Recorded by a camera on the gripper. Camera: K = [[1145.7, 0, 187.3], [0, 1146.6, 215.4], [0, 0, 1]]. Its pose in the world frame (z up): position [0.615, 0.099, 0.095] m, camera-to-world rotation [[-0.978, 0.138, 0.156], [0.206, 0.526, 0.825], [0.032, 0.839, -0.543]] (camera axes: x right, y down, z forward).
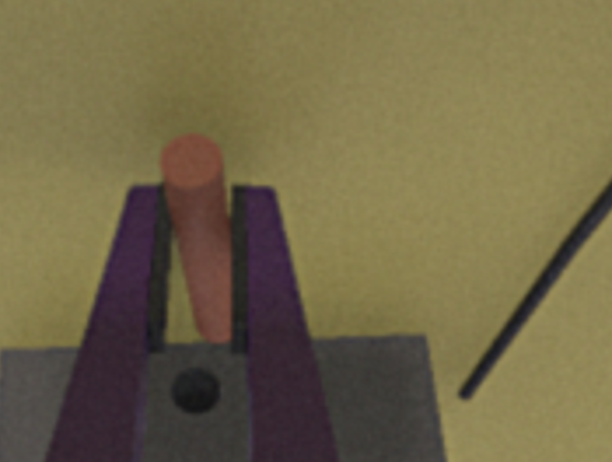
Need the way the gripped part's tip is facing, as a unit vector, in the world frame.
[0.11, 0.99, -0.06]

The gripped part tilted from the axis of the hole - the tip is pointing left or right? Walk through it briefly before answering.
Tip at (218, 320)
30 mm back along its center line: (203, 230)
If it were straight, that would be at (220, 218)
The difference has a component of 16.9 px left
At about 7.28 px/mm, that's 16.9 / 7.28 = 2.3 mm
Its tail end leans asin(2.3 / 30) = 4° that way, so its tip points right
Answer: Right

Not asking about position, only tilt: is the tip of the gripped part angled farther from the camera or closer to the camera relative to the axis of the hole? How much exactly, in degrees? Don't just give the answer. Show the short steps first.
If it were straight, the gripped part would be seen about 28° from end-on
It's seen about 24° from end-on
Its tail end leans 28 - 24 = 4° closer to the camera, so its tip points farther from the camera
Answer: Farther, 4 degrees

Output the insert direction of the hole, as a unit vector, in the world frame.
[0.19, 0.98, 0.00]

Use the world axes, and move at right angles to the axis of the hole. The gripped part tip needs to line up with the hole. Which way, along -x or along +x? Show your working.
Move right ≈ -3.9 mm, along [-0.98, 0.19, 0.04]
Move farther from the camera ≈ -0.8 mm, along [-0.04, 0.01, -1.00]
x: -3.9 × -0.98 + -0.8 × -0.04 = 3.9 mm
Answer: +x
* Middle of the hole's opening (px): (195, 390)
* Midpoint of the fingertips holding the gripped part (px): (202, 196)
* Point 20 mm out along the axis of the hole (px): (194, 340)
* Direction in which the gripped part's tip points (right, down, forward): [0.09, 0.49, 0.87]
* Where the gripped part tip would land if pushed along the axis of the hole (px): (217, 386)
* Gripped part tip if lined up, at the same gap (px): (194, 324)
